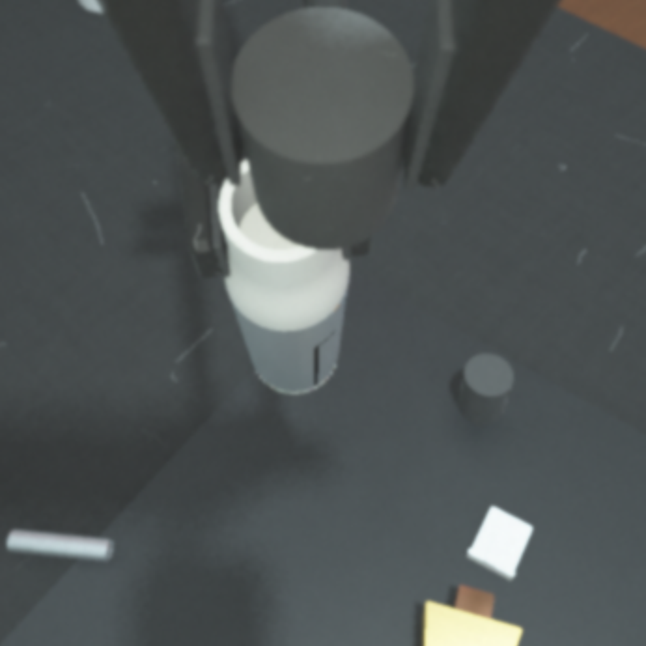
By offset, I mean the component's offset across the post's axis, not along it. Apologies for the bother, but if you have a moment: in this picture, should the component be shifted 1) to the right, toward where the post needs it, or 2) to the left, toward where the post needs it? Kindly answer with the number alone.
2
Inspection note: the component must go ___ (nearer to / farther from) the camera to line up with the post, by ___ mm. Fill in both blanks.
Nearer to, 0.8 mm
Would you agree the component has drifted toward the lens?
No
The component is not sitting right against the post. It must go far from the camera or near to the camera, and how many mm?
Near to the camera, by 0.8 mm.
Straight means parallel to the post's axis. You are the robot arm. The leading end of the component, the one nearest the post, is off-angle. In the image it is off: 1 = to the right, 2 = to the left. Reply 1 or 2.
1
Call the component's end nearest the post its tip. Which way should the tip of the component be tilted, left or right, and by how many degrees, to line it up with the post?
Left, 1.7 degrees
